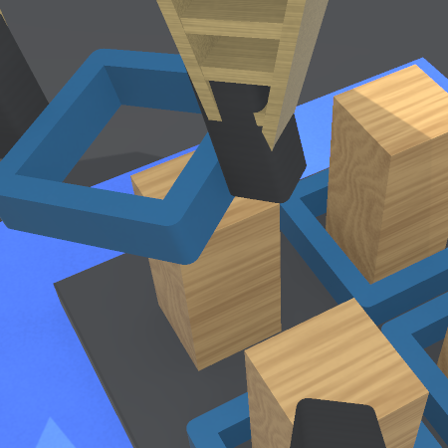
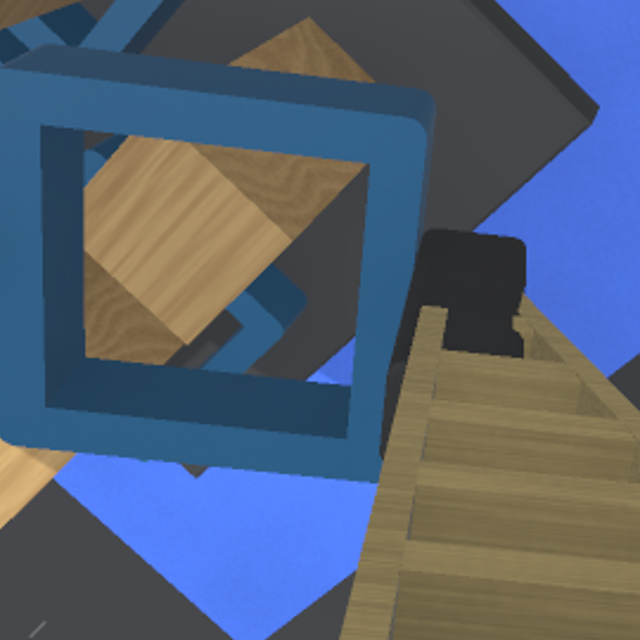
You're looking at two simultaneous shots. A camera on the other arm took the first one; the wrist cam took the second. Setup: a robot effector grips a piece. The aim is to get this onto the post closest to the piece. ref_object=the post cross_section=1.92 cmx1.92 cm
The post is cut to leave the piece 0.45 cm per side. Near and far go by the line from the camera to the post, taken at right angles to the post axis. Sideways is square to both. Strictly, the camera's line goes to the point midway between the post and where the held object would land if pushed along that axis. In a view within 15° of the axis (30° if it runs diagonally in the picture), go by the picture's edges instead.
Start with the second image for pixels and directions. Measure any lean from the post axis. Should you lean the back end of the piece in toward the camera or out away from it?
away

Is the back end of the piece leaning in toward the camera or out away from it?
toward

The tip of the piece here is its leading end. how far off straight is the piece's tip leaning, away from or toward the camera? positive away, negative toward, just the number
+9°

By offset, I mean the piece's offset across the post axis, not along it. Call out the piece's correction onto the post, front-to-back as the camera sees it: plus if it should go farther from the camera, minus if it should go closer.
+7.6 mm

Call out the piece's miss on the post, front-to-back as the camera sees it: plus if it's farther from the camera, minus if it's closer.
-7.6 mm
